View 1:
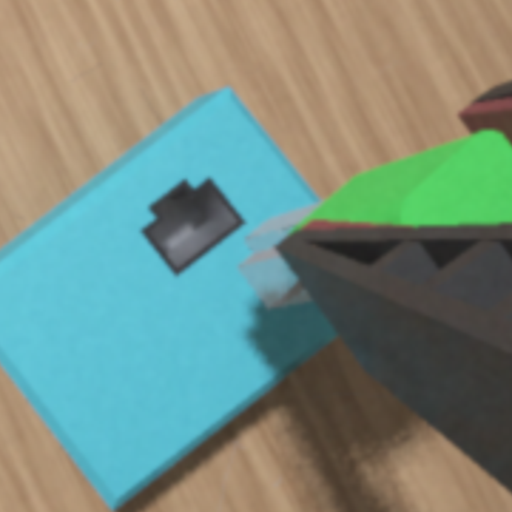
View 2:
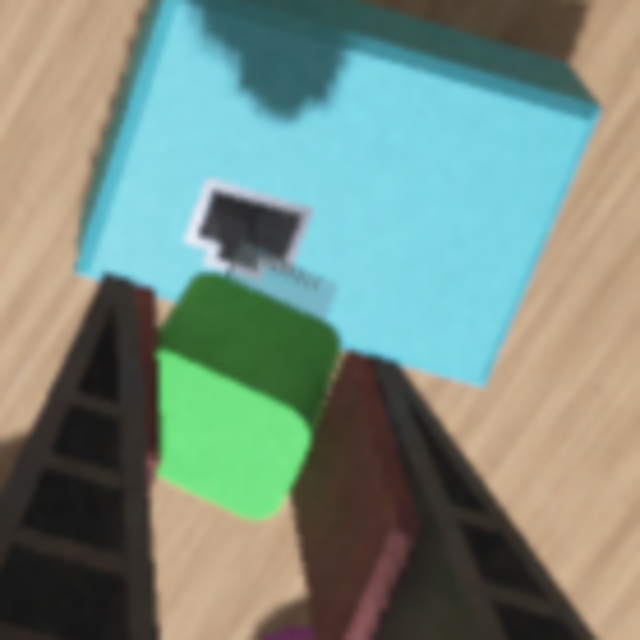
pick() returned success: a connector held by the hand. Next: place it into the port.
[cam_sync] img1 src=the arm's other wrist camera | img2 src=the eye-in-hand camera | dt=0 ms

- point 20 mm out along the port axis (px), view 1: (236, 229)
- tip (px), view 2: (281, 286)
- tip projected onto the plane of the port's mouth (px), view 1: (213, 254)

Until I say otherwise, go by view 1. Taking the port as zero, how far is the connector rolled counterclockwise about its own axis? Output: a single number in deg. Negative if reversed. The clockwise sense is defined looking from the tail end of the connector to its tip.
-2

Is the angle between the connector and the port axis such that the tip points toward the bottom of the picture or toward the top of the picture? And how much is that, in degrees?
down, 12°
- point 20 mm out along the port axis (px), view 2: (260, 299)

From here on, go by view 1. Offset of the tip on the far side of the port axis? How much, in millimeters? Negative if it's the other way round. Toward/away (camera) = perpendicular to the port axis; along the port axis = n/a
3.6

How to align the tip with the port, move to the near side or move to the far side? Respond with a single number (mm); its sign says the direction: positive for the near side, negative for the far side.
3.6
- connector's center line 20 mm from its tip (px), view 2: (242, 365)
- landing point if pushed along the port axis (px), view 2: (263, 188)
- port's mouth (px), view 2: (249, 225)

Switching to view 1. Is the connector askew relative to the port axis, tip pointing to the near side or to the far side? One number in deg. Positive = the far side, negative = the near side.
-11

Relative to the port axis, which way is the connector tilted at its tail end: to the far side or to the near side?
far side
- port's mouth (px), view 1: (193, 226)
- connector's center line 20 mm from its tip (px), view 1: (381, 238)
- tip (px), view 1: (280, 263)

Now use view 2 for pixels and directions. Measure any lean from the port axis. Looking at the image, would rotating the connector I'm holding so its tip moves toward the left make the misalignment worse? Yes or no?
No

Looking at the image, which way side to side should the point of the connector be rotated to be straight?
Left
